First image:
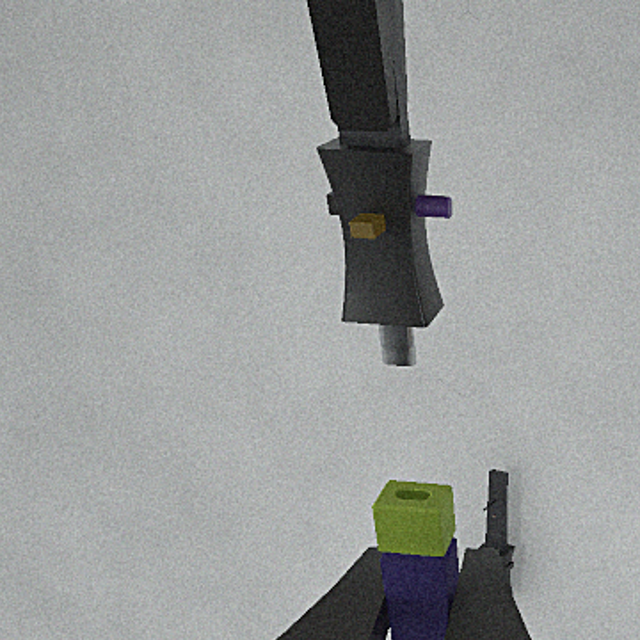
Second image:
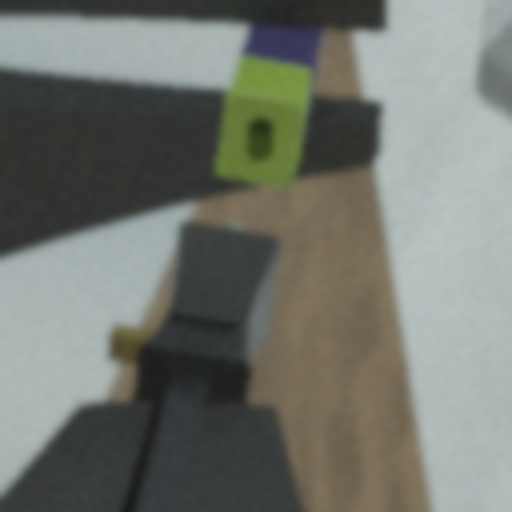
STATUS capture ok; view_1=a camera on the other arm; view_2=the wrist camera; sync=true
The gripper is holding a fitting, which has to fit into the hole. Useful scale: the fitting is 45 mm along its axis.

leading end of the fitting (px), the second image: (234, 243)

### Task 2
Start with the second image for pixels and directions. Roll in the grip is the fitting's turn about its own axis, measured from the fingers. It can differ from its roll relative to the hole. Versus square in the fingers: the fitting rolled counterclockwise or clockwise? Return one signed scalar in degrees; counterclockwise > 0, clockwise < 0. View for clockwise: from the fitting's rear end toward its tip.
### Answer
-10

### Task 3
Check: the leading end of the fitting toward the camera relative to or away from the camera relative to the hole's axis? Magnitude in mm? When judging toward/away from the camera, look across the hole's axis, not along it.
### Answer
0 mm

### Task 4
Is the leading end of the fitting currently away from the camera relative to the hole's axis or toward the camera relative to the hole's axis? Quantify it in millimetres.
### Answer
0 mm
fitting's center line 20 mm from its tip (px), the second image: (191, 398)
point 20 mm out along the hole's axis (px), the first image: (394, 330)
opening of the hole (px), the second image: (259, 140)
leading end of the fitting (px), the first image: (399, 362)
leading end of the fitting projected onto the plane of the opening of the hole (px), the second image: (261, 143)
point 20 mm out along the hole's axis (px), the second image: (225, 265)

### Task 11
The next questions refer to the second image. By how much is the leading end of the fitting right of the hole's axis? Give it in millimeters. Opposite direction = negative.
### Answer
0
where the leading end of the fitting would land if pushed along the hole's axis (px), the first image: (414, 493)
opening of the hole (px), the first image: (412, 494)

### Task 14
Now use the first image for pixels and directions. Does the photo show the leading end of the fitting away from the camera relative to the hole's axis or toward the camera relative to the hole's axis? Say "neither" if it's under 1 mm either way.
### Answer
neither
